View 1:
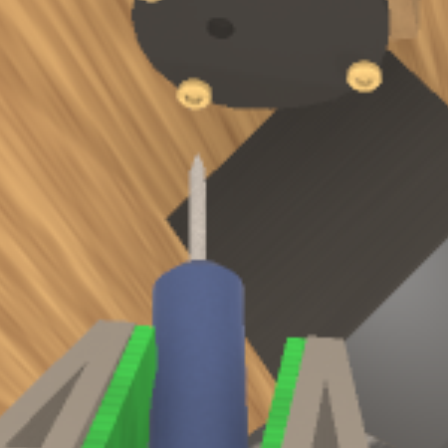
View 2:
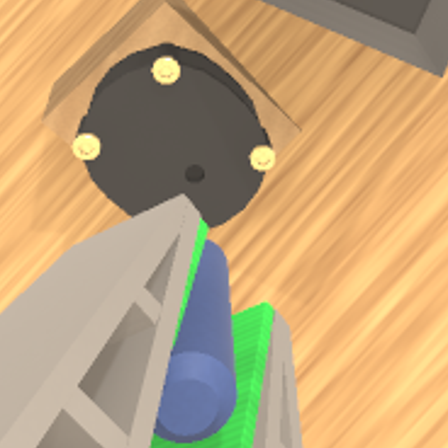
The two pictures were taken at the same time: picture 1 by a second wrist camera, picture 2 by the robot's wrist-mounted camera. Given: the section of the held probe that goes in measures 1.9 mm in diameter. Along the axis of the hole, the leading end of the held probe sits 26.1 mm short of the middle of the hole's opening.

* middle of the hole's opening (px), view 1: (220,28)
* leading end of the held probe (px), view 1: (197,154)
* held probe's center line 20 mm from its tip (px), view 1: (198,282)
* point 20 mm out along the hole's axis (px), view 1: (201,124)
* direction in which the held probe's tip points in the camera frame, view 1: [-0.17, -0.75, 0.64]
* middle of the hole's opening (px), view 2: (194,174)
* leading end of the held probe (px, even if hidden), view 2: (195,228)
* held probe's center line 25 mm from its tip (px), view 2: (193,278)
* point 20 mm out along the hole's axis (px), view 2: (198,214)
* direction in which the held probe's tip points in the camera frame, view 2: [-0.20, -0.13, 0.97]
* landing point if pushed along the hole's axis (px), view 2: (191,173)
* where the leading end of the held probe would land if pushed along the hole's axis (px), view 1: (222,25)

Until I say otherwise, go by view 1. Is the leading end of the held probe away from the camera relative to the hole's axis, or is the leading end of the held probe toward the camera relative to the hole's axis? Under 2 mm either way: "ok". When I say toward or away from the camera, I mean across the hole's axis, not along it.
ok

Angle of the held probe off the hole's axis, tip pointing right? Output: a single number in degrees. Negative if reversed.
-8

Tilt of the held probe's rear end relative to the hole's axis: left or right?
right

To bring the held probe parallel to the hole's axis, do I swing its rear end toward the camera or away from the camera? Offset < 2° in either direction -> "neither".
neither
